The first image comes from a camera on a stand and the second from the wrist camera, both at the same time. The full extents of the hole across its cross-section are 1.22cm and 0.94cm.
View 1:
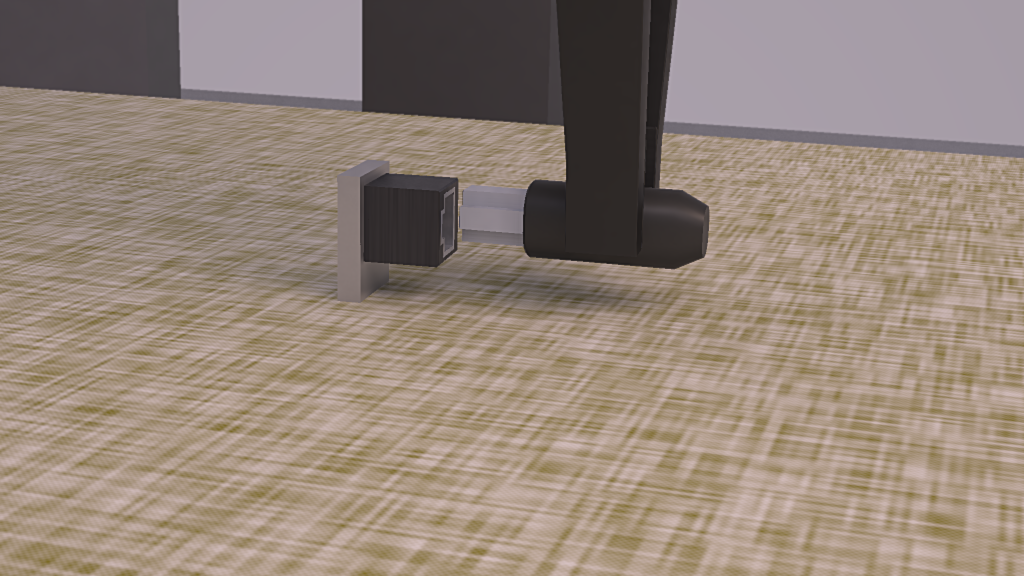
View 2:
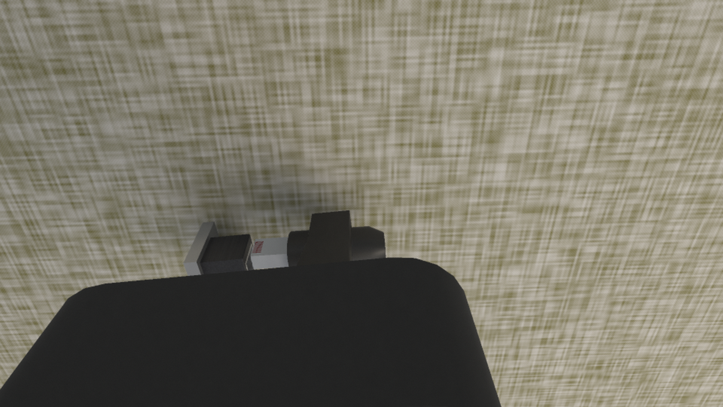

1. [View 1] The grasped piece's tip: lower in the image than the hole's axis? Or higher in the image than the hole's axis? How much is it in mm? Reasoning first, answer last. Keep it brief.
Leading end at (466, 212), hole at (448, 221)
Gap along the axis ≈ 2.7 mm
Pushed straight in, it lands at (454, 212)
Its miss has a component of 10.2 px toward the top of the picture
Scale that way ≈ 4.48 px/mm
Offset = 10.2 / 4.48 = 2.3 mm
=> higher, 2.3 mm
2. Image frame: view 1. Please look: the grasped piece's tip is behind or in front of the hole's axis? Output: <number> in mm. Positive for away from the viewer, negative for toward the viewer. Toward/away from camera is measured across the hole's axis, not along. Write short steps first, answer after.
View 1: leading end at (466, 212), hole at (448, 221)
View 2: leading end at (254, 253), hole at (250, 261)
Let g be the gap along the axis, d the offset away from view 1's camera, and s the offset downward in view 1
s ≈ -2.3 mm
In view 1 it looks 3.7 mm out along the axis: 0.97 g + 0.25 d = 3.7
In view 2 it looks -3.0 mm across the axis (down is positive): -0.9 d - 0.43 s = -3.0
Solving: g = 2.7 mm, d = 4.4 mm
=> 4.4
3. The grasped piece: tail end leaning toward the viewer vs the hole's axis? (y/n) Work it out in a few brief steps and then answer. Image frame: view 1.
If it were straight, the grasped piece would be seen about 76° from end-on
It's seen about 74° from end-on
Its tail end leans 76 - 74 = 2° toward the viewer, so its leading end points away from the viewer
=> yes
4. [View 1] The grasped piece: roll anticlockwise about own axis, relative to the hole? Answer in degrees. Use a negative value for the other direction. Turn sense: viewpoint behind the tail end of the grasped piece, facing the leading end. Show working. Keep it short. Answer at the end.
Across its leading end, its midline runs from (465, 238) to (466, 187)
Matched to the hole, that would run from (465, 238) to (466, 187)
So it's rolled about 0°
=> 0
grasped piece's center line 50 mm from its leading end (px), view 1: (687, 230)
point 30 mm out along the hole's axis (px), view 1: (581, 231)
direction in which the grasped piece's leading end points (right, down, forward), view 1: [-0.97, -0.09, 0.25]
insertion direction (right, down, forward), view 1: [-0.97, -0.08, 0.21]
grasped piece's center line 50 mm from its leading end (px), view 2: (374, 245)
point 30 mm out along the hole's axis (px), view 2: (321, 254)
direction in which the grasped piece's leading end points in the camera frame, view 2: [-1.00, 0.07, 0.01]
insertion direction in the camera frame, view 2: [-0.99, 0.10, 0.03]
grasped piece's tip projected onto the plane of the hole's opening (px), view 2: (247, 254)
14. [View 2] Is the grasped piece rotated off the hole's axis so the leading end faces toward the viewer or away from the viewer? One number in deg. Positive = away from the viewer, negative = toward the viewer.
-1
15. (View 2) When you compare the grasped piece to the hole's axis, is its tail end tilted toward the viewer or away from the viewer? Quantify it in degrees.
away, 1°
